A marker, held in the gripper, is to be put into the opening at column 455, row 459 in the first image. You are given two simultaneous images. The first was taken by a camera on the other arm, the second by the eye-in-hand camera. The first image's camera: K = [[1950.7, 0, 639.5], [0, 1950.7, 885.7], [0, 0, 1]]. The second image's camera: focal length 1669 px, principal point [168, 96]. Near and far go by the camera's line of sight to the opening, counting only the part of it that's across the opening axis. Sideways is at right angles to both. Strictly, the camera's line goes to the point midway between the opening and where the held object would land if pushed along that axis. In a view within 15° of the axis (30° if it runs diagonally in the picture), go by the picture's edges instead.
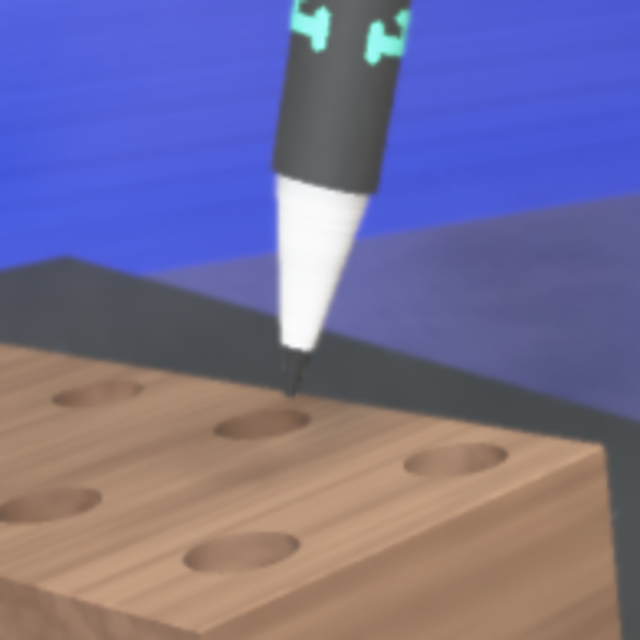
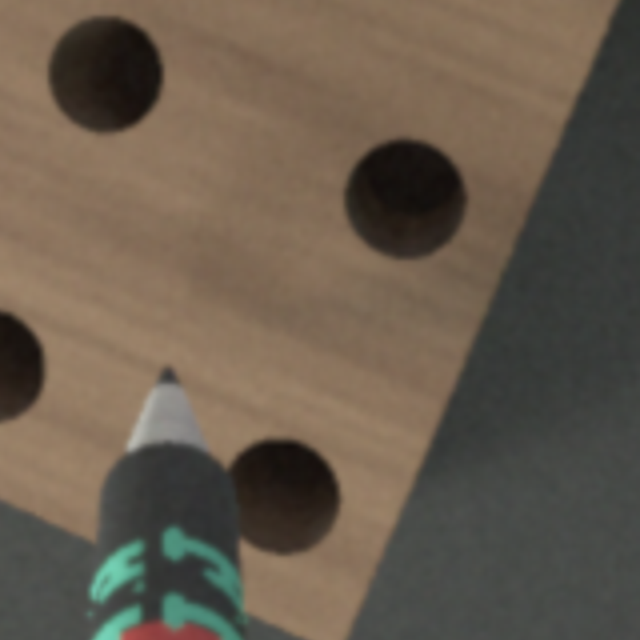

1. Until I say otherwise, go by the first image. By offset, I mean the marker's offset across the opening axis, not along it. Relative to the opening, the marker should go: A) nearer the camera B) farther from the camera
B

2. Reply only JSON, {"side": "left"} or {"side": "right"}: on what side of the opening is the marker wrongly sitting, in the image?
{"side": "left"}

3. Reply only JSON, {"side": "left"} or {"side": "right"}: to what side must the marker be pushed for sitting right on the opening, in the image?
{"side": "right"}

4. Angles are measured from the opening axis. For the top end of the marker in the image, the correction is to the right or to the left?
left

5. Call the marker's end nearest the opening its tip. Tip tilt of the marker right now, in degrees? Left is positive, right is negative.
+18°
